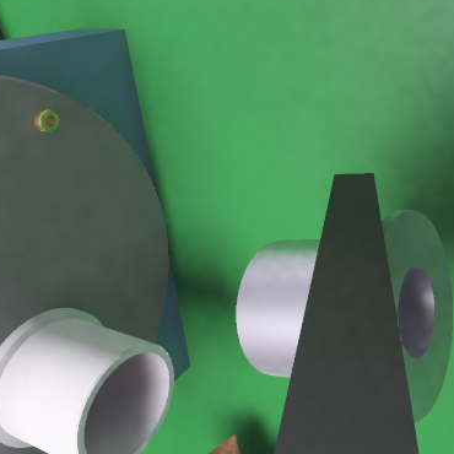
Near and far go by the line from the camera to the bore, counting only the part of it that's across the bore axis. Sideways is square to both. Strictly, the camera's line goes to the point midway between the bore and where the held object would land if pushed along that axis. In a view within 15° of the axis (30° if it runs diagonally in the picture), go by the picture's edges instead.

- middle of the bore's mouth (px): [130, 407]
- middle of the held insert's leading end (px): [281, 305]
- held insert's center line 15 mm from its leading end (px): [355, 308]
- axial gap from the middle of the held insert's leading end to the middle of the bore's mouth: 40.8 mm
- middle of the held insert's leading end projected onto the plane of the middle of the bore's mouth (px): [112, 262]
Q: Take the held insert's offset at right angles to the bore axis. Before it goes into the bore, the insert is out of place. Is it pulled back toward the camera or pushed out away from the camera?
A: Pulled back
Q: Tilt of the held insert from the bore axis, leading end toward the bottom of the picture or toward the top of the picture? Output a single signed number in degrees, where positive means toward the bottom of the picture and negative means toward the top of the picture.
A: 7
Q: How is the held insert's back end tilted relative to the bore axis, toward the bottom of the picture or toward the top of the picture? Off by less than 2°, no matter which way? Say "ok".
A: up
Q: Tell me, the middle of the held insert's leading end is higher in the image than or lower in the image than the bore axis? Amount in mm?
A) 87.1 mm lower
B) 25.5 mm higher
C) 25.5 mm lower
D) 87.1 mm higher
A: B
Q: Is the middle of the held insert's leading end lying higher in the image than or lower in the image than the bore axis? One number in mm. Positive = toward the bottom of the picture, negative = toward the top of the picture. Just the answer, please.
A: -25.5
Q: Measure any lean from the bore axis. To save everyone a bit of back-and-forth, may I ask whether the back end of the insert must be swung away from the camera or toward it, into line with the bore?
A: Away
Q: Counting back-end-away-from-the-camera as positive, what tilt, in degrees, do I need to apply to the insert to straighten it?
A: 11 degrees
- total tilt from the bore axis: 13°
